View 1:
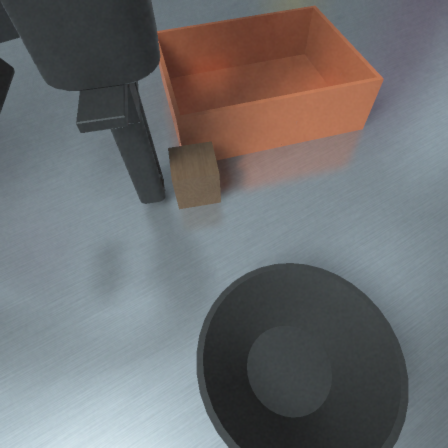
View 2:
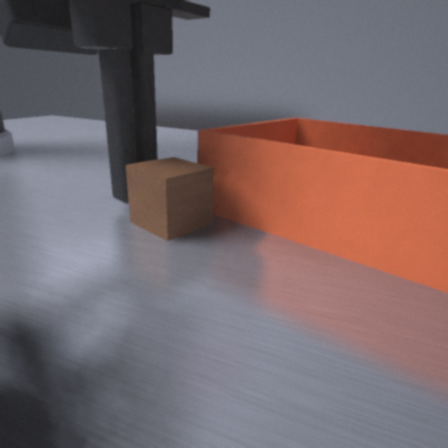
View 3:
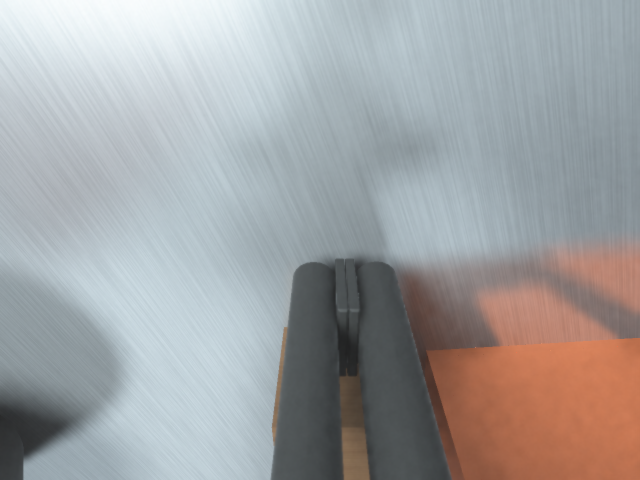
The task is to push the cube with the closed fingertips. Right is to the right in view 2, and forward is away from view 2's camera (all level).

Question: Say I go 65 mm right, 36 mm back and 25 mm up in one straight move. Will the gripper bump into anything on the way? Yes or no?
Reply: Yes
